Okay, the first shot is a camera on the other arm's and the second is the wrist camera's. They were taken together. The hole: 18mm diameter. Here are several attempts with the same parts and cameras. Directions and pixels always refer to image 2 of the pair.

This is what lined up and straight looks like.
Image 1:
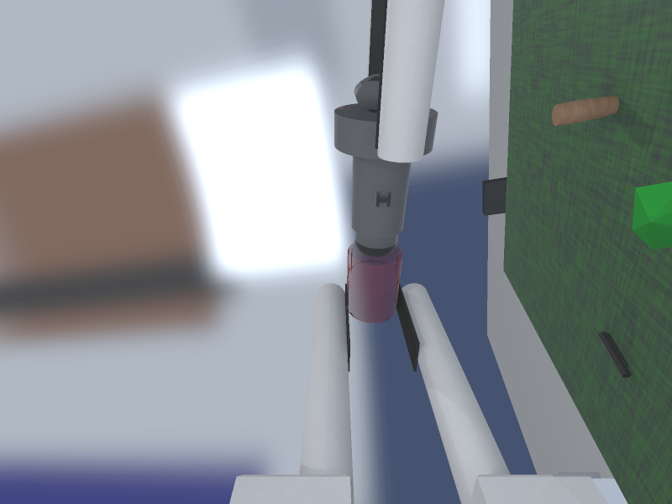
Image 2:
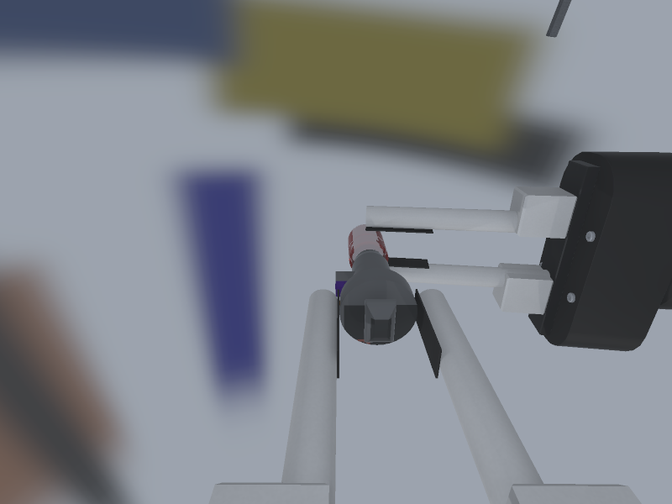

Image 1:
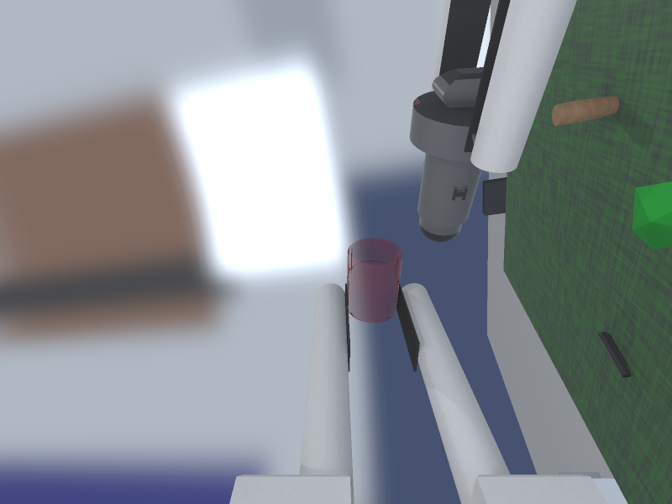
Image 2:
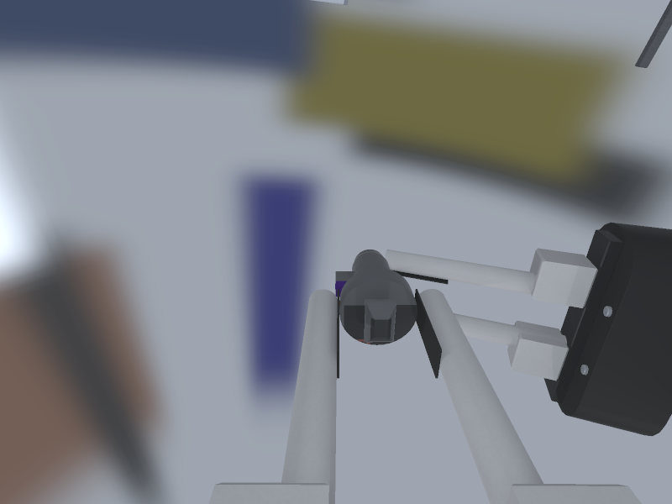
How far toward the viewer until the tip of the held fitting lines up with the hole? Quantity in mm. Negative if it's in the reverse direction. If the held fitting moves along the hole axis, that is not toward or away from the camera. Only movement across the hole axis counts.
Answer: -25

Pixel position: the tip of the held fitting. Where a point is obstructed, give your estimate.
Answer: [369, 261]

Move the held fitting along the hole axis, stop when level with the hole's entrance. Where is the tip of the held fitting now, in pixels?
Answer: [369, 258]
